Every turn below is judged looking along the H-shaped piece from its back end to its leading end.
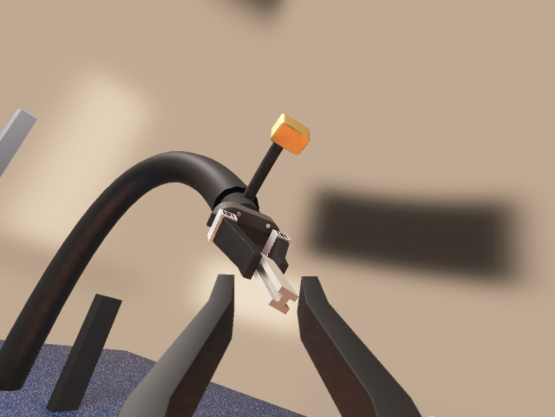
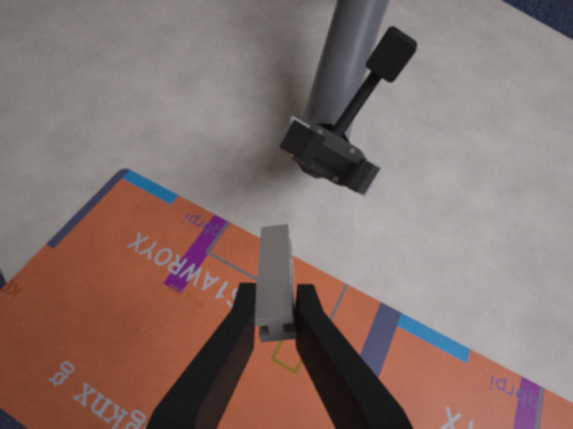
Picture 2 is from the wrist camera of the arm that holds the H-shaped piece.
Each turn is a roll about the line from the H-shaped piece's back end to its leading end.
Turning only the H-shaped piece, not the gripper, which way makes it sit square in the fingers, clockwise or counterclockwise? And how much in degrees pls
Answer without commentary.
clockwise, 12°
